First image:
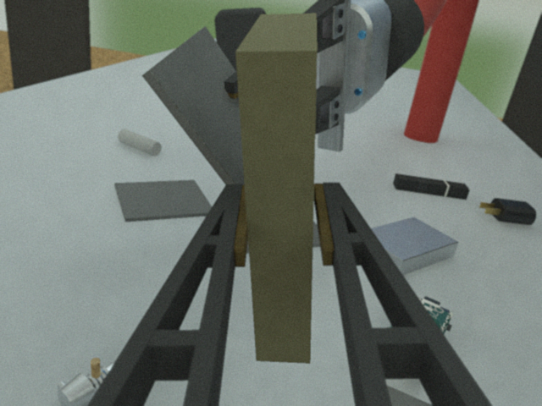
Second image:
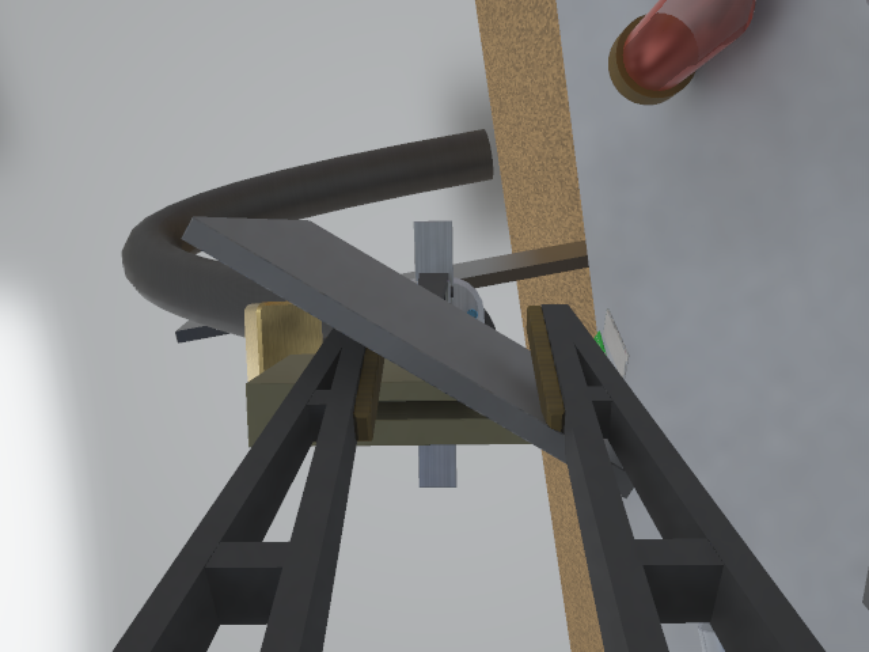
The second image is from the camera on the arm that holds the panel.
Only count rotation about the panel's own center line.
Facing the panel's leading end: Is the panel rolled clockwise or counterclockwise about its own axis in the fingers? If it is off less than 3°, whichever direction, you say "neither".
counterclockwise

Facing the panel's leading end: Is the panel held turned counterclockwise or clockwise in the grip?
counterclockwise
